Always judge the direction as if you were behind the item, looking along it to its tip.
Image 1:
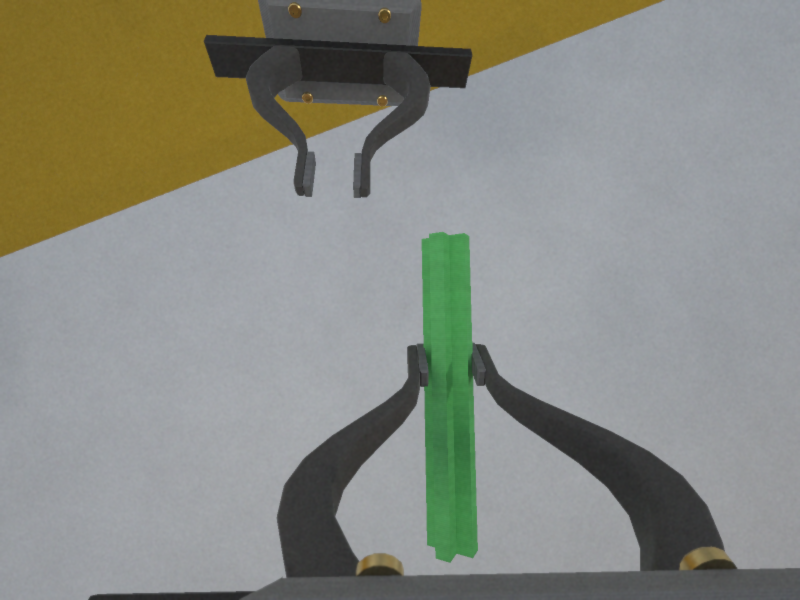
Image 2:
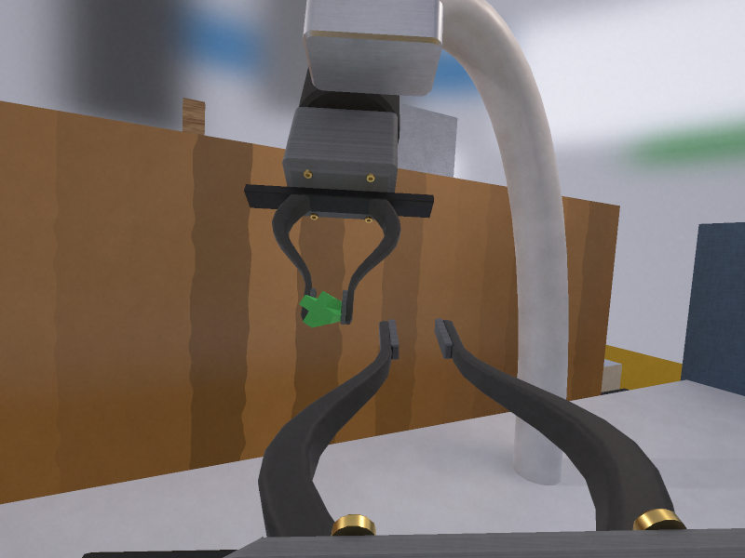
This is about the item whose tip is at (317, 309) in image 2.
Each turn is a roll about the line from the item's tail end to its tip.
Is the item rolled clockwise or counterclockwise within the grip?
counterclockwise
